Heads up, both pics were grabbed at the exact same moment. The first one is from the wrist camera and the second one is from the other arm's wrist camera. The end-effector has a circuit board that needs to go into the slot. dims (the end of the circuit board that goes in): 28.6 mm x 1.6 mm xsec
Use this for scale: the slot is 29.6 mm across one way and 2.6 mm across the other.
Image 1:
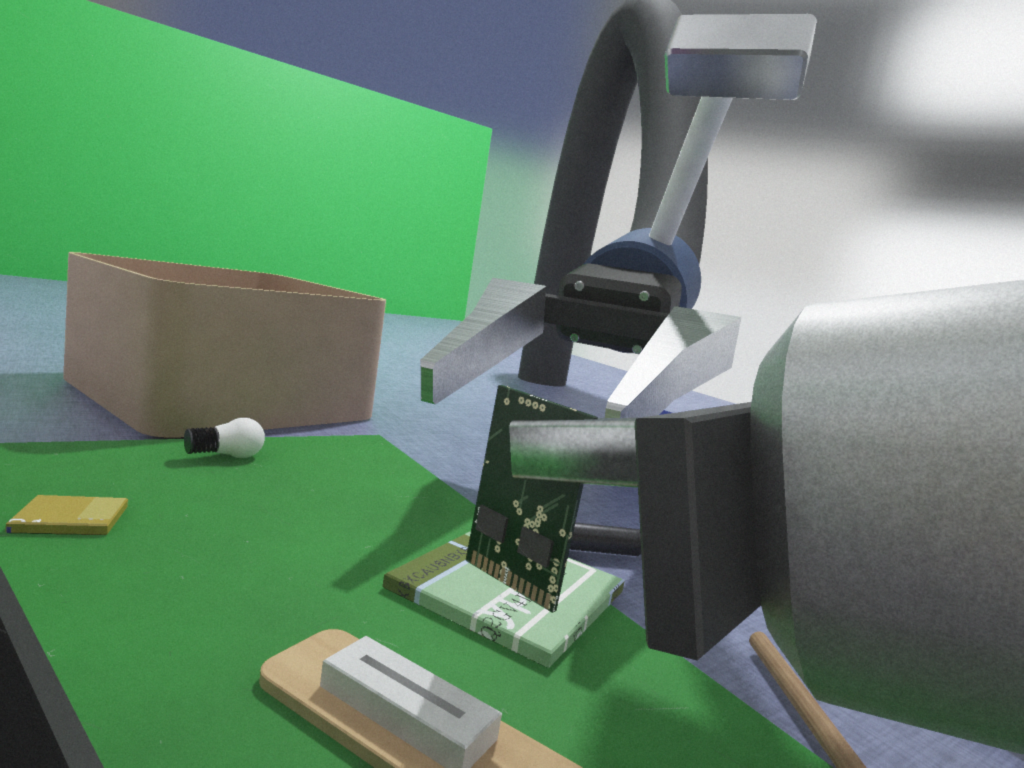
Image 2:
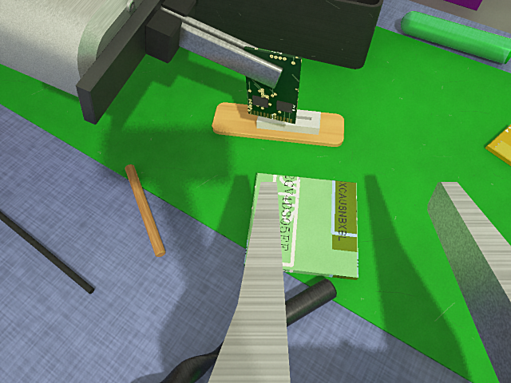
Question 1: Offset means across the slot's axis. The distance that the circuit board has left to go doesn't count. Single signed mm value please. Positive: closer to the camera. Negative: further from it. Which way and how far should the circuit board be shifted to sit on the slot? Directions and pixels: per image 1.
13.7
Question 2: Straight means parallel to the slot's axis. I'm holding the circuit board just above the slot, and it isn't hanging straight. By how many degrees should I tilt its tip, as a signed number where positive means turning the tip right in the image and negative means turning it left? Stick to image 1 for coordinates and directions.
1.6°
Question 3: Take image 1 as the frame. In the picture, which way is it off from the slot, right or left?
right
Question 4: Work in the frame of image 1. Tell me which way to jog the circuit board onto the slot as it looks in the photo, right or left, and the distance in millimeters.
Left, 19.3 millimeters
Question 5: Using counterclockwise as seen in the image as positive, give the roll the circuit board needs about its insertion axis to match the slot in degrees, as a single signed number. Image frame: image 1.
9.7
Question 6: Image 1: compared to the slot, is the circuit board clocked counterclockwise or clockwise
clockwise
